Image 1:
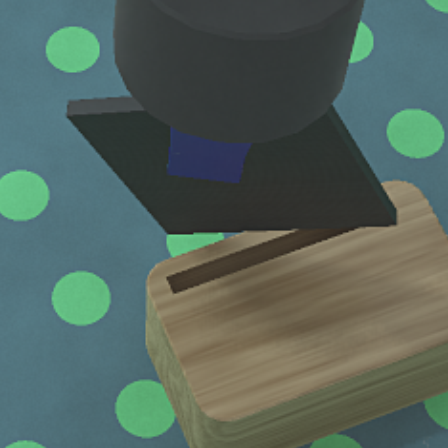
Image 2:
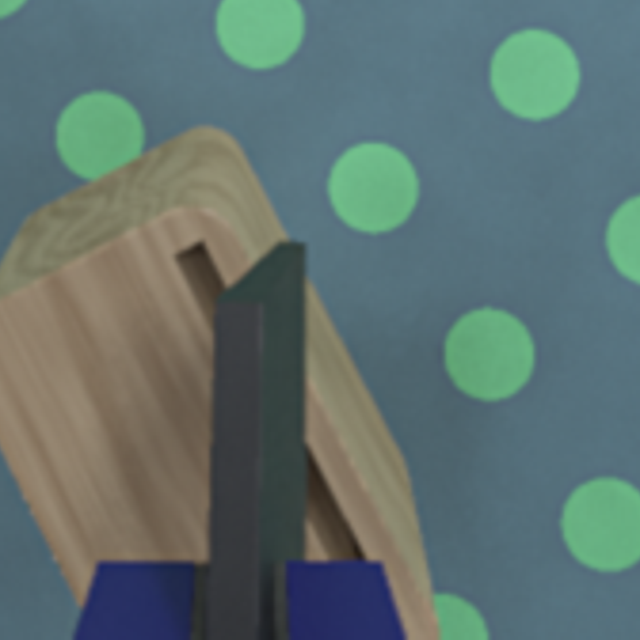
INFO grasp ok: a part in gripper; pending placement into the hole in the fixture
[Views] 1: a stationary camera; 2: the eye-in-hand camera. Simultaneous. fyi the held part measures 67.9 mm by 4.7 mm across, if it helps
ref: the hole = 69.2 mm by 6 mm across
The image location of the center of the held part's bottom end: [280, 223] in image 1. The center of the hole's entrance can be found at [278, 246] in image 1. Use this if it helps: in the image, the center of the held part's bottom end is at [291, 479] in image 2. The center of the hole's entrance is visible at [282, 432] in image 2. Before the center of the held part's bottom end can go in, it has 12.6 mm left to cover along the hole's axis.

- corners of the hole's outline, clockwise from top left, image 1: [165, 276], [381, 200], [390, 216], [173, 294]
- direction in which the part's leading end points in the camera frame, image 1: [0.41, 0.50, 0.76]
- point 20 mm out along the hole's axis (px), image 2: [284, 514]
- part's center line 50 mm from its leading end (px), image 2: [263, 602]
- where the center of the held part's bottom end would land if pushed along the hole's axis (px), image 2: [289, 430]
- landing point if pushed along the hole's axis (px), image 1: [277, 242]

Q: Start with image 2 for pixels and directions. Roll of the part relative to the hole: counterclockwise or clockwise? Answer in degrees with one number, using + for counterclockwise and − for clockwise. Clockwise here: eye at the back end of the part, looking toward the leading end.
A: -28

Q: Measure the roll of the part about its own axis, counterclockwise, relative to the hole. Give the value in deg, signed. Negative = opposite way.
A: -28

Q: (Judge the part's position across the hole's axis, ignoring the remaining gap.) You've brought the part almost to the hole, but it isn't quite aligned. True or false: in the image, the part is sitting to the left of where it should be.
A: False

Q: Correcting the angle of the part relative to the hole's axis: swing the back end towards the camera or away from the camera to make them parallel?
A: away

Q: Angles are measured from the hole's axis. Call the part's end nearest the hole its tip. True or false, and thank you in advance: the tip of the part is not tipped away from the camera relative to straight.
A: False

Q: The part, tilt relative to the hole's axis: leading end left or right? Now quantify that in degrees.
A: right, 4 deg

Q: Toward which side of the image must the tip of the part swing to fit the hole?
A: Left

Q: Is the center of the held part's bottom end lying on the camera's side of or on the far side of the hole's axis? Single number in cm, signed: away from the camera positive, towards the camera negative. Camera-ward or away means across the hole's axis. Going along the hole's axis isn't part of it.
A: 0.0

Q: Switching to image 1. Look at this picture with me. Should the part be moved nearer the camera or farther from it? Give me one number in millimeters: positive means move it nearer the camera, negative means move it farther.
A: +1 mm

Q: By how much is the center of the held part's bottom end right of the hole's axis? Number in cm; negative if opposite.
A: 0.0
